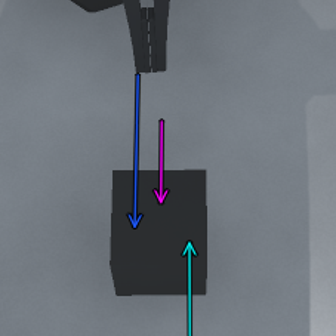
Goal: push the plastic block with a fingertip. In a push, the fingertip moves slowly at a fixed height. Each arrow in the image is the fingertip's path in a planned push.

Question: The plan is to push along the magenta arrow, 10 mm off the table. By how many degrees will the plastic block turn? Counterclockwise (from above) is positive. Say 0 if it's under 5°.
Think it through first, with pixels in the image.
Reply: The push goes from (161, 120) to (160, 202).
In the image, it goes mostly down.
The center of mass is at (160, 234).
The push's line passes through the center of mass.
Pushing down, through the center of mass, slides it with almost no turn.
Answer: 0
